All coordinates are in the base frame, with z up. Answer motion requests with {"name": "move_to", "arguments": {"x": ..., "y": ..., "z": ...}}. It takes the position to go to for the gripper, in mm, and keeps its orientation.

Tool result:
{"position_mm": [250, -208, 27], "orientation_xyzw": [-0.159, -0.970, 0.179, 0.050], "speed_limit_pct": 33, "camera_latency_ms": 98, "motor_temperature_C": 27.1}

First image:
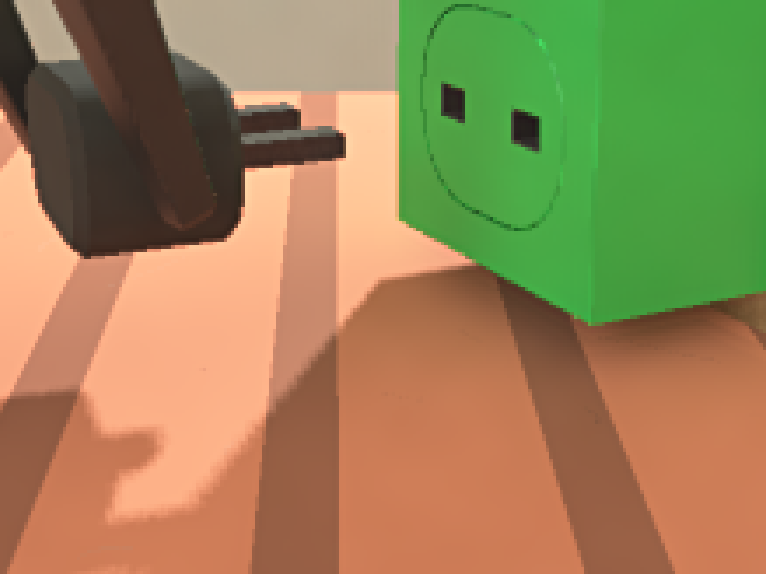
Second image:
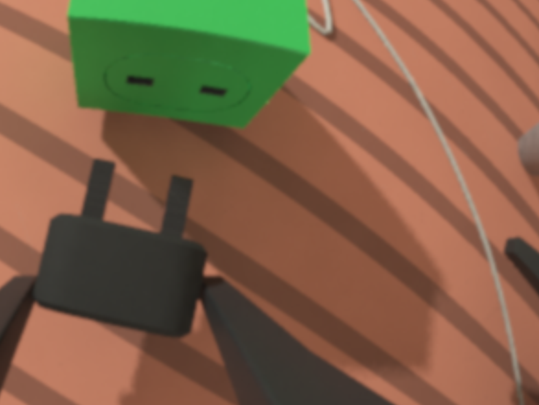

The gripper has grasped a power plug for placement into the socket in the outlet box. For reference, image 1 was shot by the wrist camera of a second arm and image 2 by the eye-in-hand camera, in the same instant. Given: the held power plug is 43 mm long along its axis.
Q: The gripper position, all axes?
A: [250, -208, 27]
